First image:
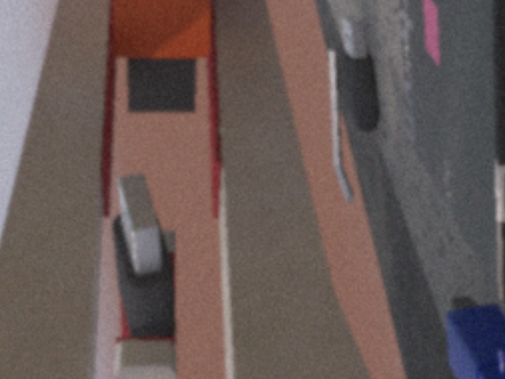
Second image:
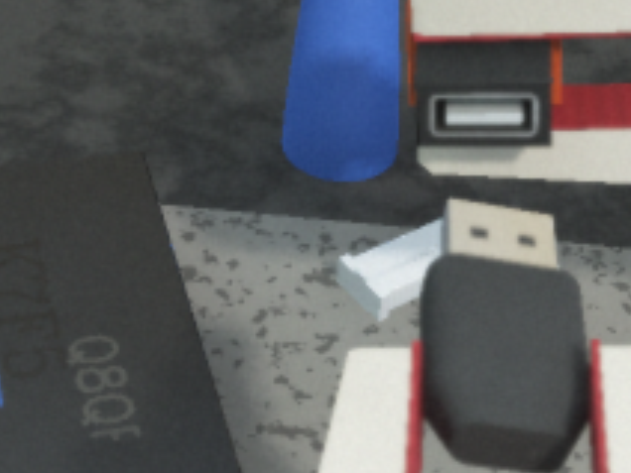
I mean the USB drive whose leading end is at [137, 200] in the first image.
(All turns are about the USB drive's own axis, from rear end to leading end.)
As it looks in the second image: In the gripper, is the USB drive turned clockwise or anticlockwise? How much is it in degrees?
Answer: Clockwise, 14 degrees
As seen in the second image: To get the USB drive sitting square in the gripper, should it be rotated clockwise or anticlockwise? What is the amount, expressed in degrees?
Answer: Anticlockwise, 14 degrees
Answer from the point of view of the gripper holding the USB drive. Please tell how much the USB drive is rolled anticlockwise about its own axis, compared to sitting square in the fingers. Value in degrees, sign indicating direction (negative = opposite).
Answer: -14
